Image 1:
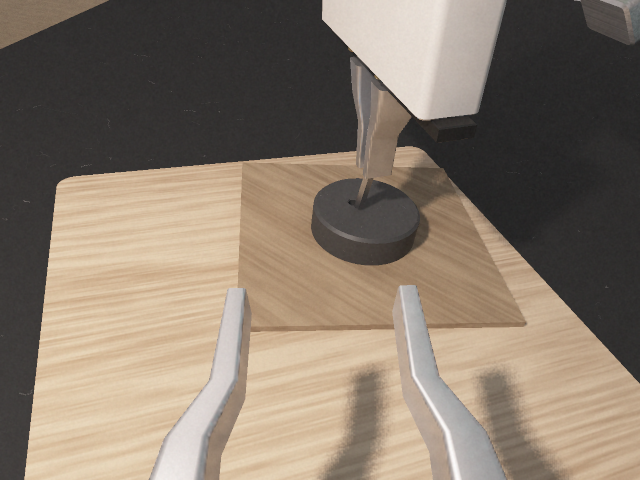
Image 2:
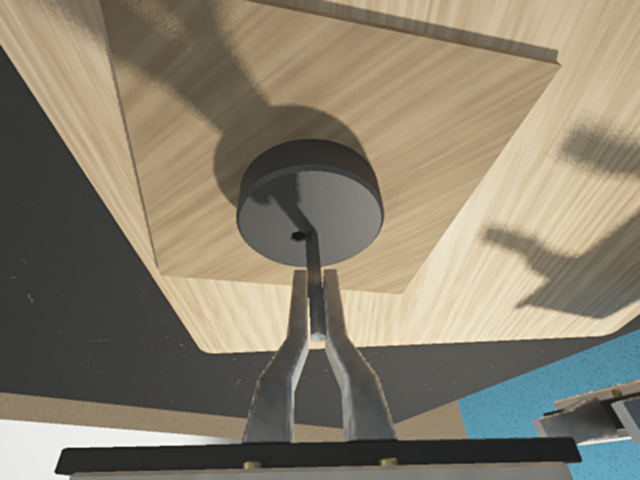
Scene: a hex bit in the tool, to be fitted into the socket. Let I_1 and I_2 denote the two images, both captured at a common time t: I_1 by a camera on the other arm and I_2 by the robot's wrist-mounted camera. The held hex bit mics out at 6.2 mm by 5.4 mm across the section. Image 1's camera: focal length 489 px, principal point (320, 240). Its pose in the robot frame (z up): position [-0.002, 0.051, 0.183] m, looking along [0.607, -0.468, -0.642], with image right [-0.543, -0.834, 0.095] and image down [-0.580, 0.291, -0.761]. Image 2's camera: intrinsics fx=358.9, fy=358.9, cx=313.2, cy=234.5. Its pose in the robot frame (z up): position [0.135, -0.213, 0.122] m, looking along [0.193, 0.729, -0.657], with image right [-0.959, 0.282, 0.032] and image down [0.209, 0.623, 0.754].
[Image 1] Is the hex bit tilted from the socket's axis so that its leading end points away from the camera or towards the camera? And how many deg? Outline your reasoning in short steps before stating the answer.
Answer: If it were straight, the hex bit would be seen about 55° from end-on
It's seen about 57° from end-on
Its tail end leans 57 - 55 = 2° away from the camera, so its leading end points towards the camera
Answer: towards, 2°
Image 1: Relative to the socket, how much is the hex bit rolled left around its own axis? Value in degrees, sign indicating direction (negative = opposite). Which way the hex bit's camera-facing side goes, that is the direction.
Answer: -11
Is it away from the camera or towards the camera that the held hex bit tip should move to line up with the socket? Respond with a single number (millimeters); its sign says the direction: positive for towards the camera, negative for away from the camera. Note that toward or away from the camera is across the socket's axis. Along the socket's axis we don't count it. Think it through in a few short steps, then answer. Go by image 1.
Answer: Image 1: leading end at (358, 206), socket at (353, 202)
Image 2: leading end at (311, 235), socket at (298, 236)
Let g be the gap along the axis, d the offset away from image 1's camera, and s the offset to the right in image 1
s ≈ 3.3 mm
In image 1 it looks -2.3 mm out along the axis: 0.82 g + 0.57 d = -2.3
In image 2 it looks 5.6 mm across the axis (right is positive): -0.91 d + 0.41 s = 5.6
Solving: g = 0.4 mm, d = -4.7 mm
Answer: -4.7
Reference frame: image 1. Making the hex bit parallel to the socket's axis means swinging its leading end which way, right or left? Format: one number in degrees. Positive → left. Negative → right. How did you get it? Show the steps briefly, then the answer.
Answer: Leading end at (358, 206)
10 mm back along its center line: (363, 192)
If it were straight, that would be at (361, 192)
The difference has a component of 2.1 px right
At about 1.81 px/mm, that's 2.1 / 1.81 = 1.2 mm
Its tail end leans asin(1.2 / 10) = 7° that way, so its leading end points left
Answer: -7
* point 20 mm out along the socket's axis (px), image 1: (358, 172)
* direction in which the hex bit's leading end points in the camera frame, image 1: [-0.22, 0.76, 0.62]
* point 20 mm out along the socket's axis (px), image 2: (298, 275)
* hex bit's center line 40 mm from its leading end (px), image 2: (317, 314)
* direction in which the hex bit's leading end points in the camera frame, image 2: [-0.05, -0.67, 0.74]
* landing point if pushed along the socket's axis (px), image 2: (311, 234)
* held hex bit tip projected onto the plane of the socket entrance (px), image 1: (358, 207)
